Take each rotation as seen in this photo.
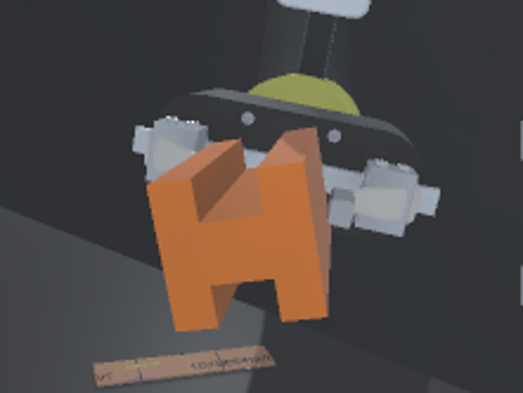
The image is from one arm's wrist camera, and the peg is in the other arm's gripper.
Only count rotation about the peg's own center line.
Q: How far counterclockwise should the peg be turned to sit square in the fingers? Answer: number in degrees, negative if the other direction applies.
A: -20

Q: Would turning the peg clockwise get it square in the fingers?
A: Yes
